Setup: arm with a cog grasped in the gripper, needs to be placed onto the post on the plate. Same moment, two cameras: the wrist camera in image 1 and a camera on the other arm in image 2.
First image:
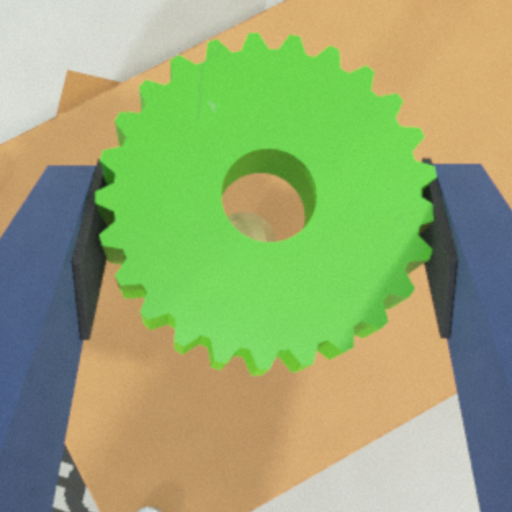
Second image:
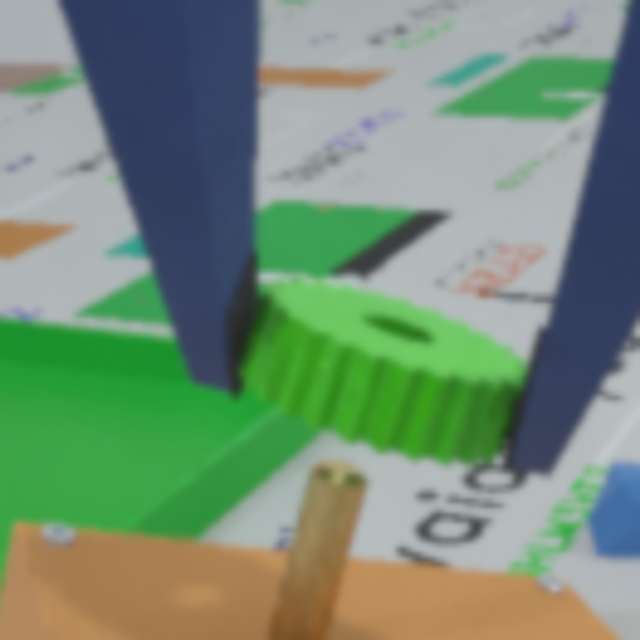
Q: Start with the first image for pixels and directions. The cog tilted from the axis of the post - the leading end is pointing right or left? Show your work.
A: Leading end at (261, 215)
10 mm back along its center line: (267, 198)
If it were straight, that would be at (263, 198)
The difference has a component of 4.4 px right
At about 9.08 px/mm, that's 4.4 / 9.08 = 0.5 mm
Its rear end leans asin(0.5 / 10) = 3° that way, so its leading end points left
Answer: left
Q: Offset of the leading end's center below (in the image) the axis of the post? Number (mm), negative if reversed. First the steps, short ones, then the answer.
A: Leading end at (261, 215), post at (243, 241)
Gap along the axis ≈ 8.8 mm
Pushed straight on, it lands at (259, 229)
Its miss has a component of 12.4 px up in the image
Scale that way ≈ 7.81 px/mm
Offset = 12.4 / 7.81 = 1.6 mm
Answer: -1.6
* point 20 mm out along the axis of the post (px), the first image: (246, 210)
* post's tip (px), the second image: (342, 466)
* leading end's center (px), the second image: (373, 408)
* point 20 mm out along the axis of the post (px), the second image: (378, 328)
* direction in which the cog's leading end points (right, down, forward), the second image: [-0.31, 0.90, 0.29]
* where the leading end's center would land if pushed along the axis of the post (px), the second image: (357, 467)
